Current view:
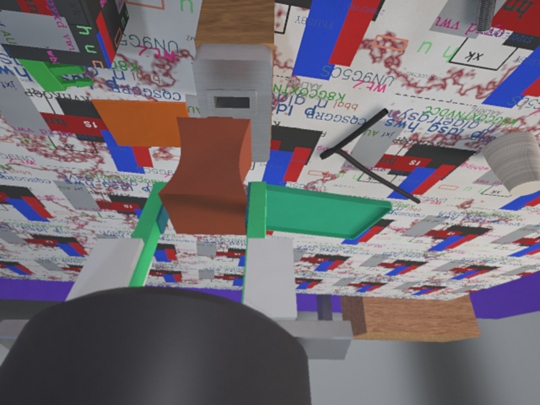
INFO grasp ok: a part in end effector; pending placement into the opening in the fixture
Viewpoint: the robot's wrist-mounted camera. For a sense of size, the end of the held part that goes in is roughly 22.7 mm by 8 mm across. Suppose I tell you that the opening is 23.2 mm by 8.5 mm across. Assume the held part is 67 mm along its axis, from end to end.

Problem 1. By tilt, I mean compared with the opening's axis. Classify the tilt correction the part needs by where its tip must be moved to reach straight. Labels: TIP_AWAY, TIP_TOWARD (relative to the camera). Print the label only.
TIP_AWAY
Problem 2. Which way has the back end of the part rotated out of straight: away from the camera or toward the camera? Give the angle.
Away from the camera, 7°
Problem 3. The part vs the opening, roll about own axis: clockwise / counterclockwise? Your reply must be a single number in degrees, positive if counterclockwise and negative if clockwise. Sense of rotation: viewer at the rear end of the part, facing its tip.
0
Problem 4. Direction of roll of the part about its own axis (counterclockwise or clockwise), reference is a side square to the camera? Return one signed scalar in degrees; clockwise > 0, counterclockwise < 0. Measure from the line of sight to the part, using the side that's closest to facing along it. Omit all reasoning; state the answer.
-11
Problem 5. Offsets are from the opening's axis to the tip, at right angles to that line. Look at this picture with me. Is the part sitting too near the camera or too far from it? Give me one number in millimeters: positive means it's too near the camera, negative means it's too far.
+4.2 mm
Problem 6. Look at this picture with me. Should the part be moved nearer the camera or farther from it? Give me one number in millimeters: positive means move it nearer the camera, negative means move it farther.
-4.2 mm
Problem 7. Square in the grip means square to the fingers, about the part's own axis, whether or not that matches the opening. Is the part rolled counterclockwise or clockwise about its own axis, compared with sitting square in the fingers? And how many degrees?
Clockwise, 2°
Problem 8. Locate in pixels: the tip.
[220, 119]
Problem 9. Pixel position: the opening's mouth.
[232, 102]
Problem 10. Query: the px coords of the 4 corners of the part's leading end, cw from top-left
[207, 116], [232, 116], [232, 123], [209, 122]
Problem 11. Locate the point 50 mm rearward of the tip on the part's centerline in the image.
[211, 188]
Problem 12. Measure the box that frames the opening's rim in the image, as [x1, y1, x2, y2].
[213, 96, 249, 108]
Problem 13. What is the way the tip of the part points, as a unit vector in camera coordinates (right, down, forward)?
[0.00, -0.84, 0.55]
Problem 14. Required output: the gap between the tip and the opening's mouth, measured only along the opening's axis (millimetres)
26.6 mm
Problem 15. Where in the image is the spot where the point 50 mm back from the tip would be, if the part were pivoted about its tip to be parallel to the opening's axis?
[209, 181]
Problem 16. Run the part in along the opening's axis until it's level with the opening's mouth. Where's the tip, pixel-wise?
[224, 95]
